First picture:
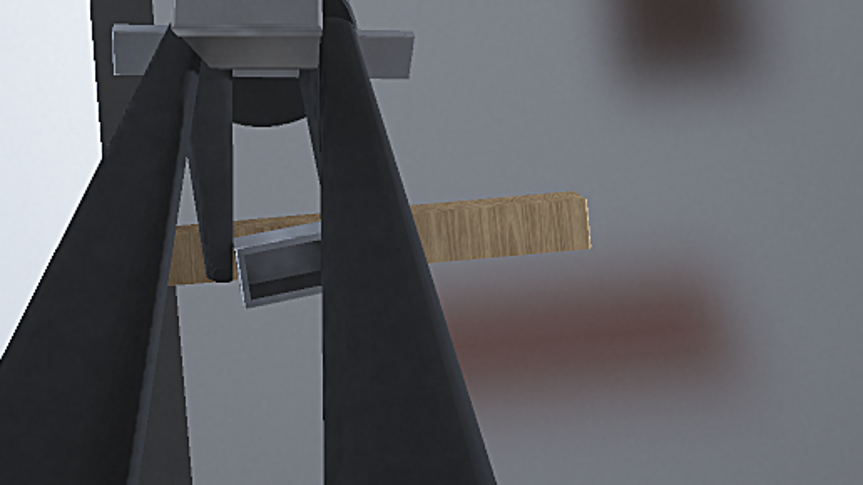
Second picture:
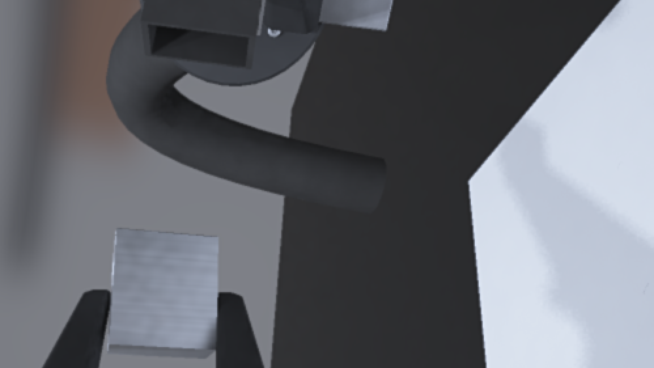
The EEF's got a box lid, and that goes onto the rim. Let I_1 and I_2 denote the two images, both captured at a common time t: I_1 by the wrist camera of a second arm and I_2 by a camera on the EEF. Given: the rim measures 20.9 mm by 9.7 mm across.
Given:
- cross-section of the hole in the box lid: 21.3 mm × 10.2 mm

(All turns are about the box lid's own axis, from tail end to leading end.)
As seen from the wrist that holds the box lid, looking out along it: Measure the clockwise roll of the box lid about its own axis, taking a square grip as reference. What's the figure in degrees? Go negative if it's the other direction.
10
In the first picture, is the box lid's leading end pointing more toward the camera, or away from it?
Toward
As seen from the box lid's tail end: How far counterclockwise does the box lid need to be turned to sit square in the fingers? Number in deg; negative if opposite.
10
